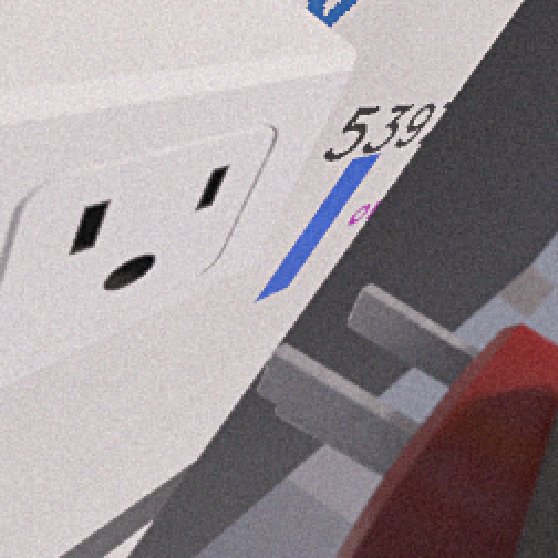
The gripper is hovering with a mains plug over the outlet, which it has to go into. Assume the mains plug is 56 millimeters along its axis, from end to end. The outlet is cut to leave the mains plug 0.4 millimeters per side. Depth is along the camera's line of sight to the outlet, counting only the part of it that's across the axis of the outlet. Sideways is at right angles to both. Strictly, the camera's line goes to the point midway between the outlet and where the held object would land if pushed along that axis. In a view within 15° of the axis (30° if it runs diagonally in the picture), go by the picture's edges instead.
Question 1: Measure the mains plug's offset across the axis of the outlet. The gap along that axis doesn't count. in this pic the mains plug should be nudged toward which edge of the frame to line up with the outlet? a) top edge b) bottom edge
a

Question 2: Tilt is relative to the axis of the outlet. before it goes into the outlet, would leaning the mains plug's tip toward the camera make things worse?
no

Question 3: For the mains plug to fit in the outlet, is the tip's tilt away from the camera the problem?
Yes

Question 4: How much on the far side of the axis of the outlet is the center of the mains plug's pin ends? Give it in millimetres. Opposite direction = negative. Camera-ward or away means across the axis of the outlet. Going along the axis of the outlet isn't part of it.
-0.7

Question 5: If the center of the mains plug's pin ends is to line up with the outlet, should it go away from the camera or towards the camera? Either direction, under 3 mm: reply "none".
none

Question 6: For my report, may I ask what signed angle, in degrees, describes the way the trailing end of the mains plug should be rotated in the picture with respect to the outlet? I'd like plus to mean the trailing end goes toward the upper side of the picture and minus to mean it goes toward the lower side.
-4.3°
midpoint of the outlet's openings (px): (144, 237)
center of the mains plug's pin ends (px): (303, 362)
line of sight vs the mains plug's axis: 73.7°
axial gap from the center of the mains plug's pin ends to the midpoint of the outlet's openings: 22.3 mm
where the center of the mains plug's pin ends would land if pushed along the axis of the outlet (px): (134, 240)
